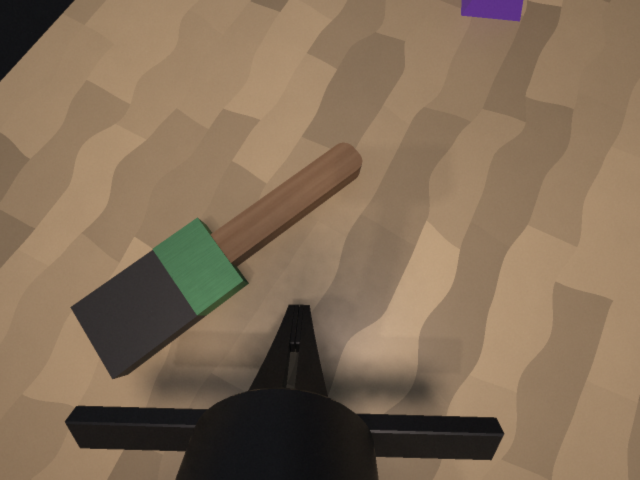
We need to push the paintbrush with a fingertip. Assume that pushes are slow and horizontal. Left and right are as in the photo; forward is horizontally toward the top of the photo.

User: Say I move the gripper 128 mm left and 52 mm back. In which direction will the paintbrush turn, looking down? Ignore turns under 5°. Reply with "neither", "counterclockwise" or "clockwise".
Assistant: neither

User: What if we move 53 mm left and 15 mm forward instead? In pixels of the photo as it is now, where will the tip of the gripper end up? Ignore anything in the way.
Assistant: [194, 277]

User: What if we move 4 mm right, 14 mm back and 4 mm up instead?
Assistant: [306, 339]
